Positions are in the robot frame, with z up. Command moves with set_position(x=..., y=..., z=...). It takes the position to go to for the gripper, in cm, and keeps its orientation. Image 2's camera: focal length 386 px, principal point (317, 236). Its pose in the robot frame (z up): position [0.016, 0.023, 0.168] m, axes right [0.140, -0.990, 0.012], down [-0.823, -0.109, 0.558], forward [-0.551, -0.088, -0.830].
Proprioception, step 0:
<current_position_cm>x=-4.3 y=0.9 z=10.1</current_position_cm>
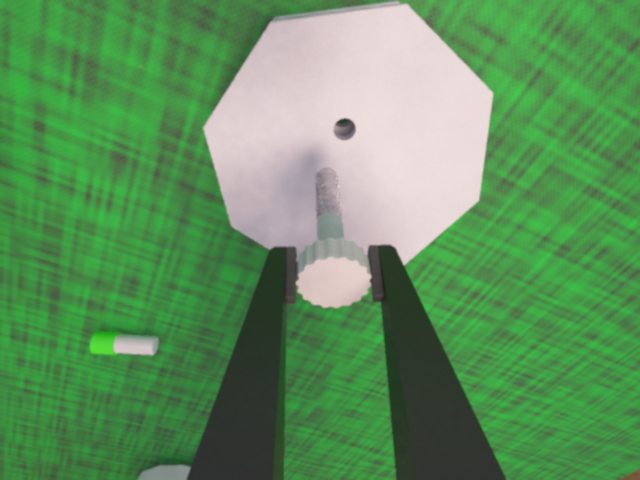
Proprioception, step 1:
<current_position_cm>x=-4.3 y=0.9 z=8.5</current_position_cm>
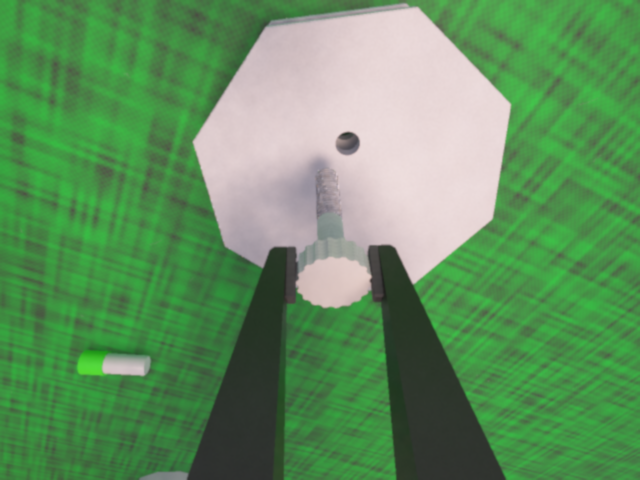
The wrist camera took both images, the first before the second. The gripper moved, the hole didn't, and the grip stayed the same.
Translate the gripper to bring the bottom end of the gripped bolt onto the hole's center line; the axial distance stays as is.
set_position(x=-3.5, y=0.2, z=8.5)
